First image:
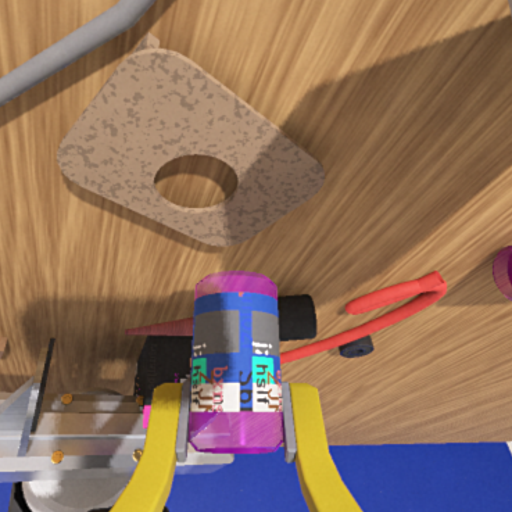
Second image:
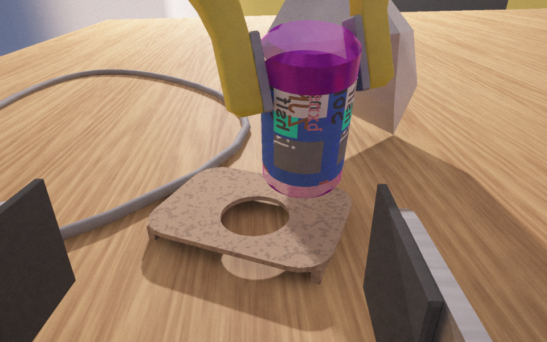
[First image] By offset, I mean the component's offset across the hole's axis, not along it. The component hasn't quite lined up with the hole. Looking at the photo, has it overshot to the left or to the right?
It has overshot to the right.
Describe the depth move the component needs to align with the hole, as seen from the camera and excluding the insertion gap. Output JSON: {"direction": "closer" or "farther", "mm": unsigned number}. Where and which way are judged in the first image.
{"direction": "closer", "mm": 17.3}
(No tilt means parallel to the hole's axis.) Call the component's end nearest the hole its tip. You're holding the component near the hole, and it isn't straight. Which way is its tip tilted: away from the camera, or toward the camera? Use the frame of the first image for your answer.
toward
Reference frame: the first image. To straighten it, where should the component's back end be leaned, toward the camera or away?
It should be leaned toward the camera.
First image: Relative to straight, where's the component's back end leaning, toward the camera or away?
It's leaning away from the camera.
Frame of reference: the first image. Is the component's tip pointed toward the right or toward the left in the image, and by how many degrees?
Toward the right, 4°
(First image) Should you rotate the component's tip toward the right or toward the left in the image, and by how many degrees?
Toward the left, 4°
